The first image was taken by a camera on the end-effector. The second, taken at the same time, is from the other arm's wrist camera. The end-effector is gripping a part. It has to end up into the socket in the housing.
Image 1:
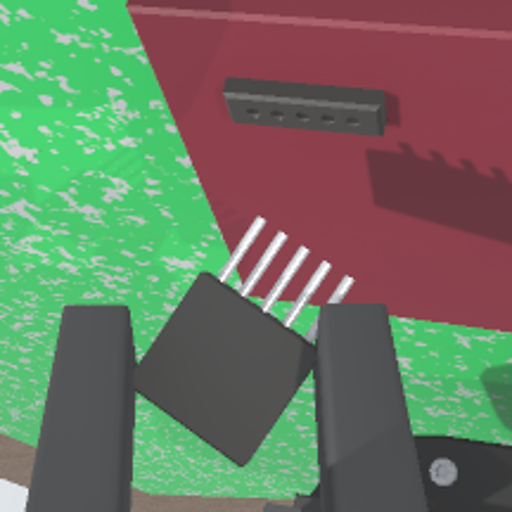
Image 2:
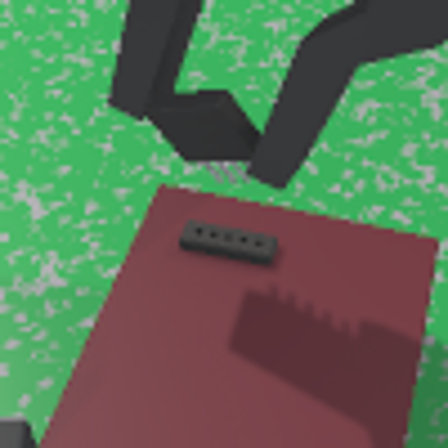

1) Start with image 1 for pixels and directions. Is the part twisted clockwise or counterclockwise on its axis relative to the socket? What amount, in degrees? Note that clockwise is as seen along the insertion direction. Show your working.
Across its tip, its midline runs from (258, 216) to (354, 280)
Matched to the socket, that would run from (260, 217) to (353, 279)
So it's rolled about 9° clockwise
So: clockwise, 9°
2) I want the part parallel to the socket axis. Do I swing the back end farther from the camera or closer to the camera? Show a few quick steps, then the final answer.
If it were straight, the part would be seen about 67° from end-on
It's seen about 89° from end-on
Its back end leans 89 - 67 = 22° farther from the camera, so its tip points closer to the camera
So: closer
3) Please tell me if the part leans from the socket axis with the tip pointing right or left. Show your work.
Tip at (305, 248)
20 mm back along its center line: (188, 420)
If it were straight, that would be at (263, 450)
The difference has a component of 81.4 px left
At about 10.85 px/mm, that's 81.4 / 10.85 = 7.5 mm
Its back end leans asin(7.5 / 20) = 22° that way, so its tip points right
So: right
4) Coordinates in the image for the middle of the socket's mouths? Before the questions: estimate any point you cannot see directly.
(302, 117)
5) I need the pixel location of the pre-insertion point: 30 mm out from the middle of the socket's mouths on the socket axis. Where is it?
(240, 403)
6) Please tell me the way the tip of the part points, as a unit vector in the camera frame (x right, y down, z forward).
[0.56, -0.83, -0.03]
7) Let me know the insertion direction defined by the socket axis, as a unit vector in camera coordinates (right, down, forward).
[0.22, -0.90, 0.38]
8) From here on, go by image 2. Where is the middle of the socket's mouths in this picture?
(228, 237)
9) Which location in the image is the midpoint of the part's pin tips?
(247, 180)
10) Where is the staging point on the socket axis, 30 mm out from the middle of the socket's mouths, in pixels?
(236, 88)
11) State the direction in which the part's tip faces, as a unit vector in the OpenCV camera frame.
[0.47, 0.46, 0.76]
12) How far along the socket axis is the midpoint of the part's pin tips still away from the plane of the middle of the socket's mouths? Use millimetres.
13.7 mm
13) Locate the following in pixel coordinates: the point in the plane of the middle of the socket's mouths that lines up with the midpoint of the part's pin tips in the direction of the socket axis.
(243, 244)
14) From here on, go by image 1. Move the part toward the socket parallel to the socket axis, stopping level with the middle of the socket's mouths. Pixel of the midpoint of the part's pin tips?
(331, 125)
